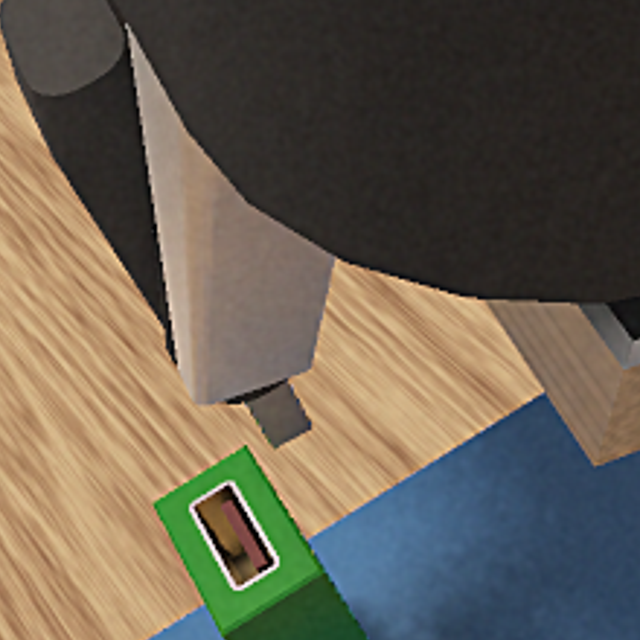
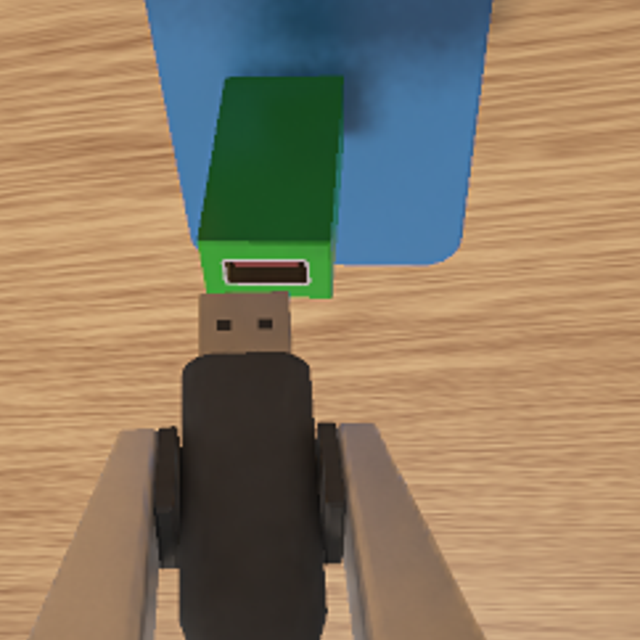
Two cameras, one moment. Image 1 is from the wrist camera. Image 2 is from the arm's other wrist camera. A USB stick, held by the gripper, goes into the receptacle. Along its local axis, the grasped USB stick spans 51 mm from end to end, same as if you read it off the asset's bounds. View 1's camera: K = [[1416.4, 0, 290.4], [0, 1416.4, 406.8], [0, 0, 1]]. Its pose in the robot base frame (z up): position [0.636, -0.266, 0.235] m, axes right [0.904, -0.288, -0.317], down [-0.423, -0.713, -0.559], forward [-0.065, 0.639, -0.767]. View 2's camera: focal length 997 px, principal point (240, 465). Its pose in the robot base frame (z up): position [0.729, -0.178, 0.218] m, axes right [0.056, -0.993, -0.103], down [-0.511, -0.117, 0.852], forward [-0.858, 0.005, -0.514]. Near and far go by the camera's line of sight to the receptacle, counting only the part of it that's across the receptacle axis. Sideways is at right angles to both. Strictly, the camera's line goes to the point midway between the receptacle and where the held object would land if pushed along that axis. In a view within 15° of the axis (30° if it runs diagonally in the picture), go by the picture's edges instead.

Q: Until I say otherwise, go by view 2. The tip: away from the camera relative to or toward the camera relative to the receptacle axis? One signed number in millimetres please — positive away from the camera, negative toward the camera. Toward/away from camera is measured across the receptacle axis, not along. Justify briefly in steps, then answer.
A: View 2: tip at (244, 302), receptacle at (266, 272)
View 1: tip at (270, 394), receptacle at (233, 534)
Let g be the gap along the axis, d the offset away from view 2's camera, and s the offset to the right in view 2
s ≈ -2.6 mm
In view 2 it looks 4.3 mm out along the axis: 0.74 g + 0.67 d + 0.01 s = 4.3
In view 1 it looks 10.9 mm across the axis (right is positive): -0.97 d - 0.25 s = 10.9
Solving: g = 15.4 mm, d = -10.6 mm
So: -10.6
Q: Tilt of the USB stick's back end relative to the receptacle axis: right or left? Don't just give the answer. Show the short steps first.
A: Tip at (244, 302)
30 mm back along its center line: (249, 496)
If it were straight, that would be at (218, 496)
The difference has a component of 30.7 px right
At about 8.43 px/mm, that's 30.7 / 8.43 = 3.6 mm
Its back end leans asin(3.6 / 30) = 7° that way, so its tip points left
So: right
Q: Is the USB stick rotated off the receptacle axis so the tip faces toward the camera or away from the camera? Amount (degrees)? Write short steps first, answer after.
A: If it were straight, the USB stick would be seen about 50° from end-on
It's seen about 49° from end-on
Its back end leans 50 - 49 = 1° toward the camera, so its tip points away from the camera
So: away, 1°
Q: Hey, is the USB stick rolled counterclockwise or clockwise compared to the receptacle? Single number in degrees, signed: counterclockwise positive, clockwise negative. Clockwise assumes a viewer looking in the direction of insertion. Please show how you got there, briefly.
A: Across its tip, its midline runs from (199, 303) to (288, 301)
Matched to the receptacle, that would run from (199, 305) to (288, 298)
So it's rolled about 4° clockwise
So: -4
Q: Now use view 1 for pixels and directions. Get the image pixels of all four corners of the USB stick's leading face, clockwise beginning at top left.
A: (227, 360), (266, 339), (315, 429), (273, 451)
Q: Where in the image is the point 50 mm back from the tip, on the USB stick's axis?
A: (67, 41)
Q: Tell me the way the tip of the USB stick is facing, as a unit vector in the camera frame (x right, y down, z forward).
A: [0.26, 0.47, 0.84]
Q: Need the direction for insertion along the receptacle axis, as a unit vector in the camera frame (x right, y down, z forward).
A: [0.32, 0.56, 0.77]
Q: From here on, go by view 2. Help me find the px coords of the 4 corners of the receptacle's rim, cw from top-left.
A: (224, 261), (305, 261), (307, 283), (227, 282)
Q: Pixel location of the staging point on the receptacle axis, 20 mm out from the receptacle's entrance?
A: (253, 379)
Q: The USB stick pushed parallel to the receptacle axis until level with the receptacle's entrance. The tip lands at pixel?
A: (255, 219)
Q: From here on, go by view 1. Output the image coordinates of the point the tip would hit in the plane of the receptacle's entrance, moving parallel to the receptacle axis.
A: (317, 475)
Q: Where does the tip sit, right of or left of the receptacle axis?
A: right
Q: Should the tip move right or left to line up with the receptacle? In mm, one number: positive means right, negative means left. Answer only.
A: -10.9
